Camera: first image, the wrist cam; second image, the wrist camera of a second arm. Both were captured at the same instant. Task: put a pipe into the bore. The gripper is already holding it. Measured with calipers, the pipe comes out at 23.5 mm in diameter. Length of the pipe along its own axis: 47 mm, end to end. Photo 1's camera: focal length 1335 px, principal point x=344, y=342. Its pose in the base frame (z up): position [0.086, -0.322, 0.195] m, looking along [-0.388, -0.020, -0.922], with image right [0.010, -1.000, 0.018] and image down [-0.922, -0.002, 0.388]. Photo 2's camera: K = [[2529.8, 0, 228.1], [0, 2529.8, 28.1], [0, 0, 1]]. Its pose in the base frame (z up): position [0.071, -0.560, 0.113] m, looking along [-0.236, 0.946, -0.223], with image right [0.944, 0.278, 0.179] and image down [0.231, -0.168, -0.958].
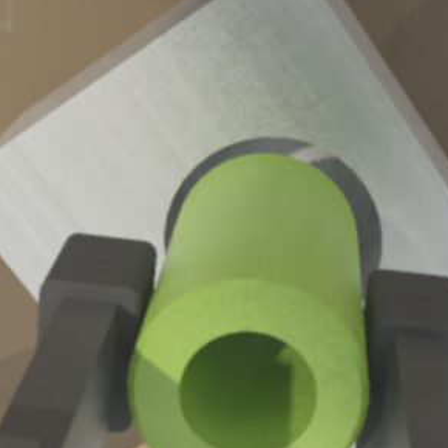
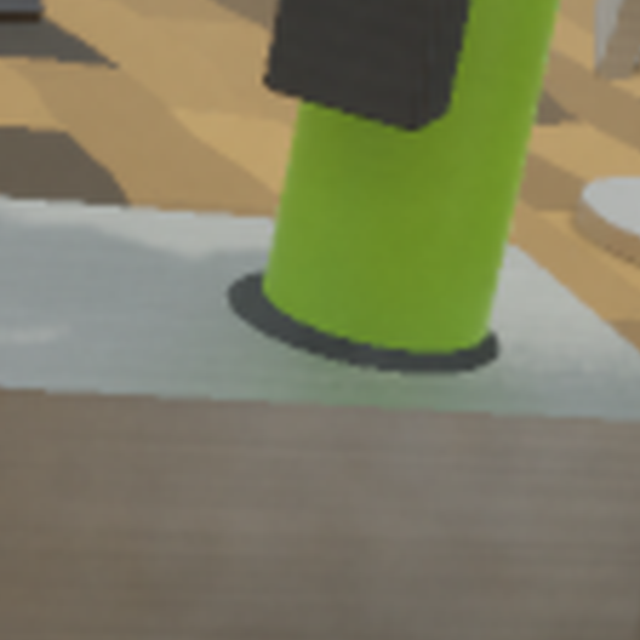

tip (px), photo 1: x=266, y=241
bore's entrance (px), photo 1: x=273, y=244
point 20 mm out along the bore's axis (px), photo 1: x=268, y=299
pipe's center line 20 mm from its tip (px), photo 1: x=260, y=296
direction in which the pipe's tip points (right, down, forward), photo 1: [-0.02, -0.39, 0.92]
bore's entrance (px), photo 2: x=363, y=319
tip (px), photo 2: x=375, y=306
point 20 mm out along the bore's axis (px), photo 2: x=401, y=134
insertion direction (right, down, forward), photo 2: [-0.18, 0.96, 0.22]
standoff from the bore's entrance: 1 mm
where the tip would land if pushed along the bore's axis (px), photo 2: x=372, y=318
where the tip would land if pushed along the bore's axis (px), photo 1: x=267, y=238

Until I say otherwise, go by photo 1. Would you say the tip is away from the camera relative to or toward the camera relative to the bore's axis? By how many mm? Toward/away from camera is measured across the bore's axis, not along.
1 mm toward
